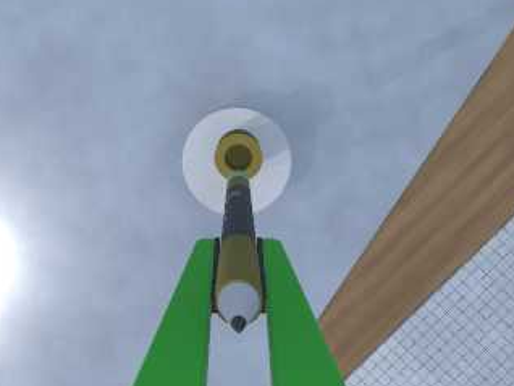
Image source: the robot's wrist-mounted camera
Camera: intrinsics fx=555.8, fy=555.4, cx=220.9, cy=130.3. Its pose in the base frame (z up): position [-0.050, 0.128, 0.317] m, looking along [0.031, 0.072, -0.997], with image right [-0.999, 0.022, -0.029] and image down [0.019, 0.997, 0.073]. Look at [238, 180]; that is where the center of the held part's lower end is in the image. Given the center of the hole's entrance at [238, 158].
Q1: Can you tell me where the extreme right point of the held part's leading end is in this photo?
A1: [246, 180]

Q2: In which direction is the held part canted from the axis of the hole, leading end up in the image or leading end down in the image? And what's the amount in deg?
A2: Up, 1 degree

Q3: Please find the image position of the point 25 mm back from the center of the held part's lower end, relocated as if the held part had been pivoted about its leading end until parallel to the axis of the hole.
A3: [238, 191]

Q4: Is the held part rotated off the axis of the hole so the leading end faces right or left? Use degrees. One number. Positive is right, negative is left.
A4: 0

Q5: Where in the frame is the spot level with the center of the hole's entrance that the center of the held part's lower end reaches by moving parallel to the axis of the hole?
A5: [238, 168]

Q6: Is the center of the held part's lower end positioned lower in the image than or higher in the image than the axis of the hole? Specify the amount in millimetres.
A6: Lower, 6 mm

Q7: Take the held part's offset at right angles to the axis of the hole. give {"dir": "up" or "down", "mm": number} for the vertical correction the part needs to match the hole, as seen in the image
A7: {"dir": "up", "mm": 6}

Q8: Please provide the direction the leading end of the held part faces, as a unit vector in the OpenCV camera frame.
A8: [0.03, -0.08, 1.00]

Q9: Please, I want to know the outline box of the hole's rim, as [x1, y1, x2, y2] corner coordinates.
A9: [224, 144, 252, 171]

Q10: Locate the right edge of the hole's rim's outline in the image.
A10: [252, 158]

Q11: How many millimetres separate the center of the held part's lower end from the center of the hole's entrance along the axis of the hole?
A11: Can't tell exactly when looking along the axis: roughly 33 to 62 mm. A side view would help.

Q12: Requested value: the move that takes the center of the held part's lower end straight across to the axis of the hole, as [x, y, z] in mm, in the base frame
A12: [-0.2, -5.6, 0.0]

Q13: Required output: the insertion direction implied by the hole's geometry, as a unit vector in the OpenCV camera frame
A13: [0.03, -0.07, 1.00]

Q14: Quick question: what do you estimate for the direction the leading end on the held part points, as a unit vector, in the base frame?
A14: [0.00, -0.01, -1.00]

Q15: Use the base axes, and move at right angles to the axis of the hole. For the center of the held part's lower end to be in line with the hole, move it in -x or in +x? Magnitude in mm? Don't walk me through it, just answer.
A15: 0 mm

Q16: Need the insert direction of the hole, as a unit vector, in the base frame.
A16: [0.00, 0.00, -1.00]

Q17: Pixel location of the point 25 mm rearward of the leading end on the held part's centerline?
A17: [238, 191]
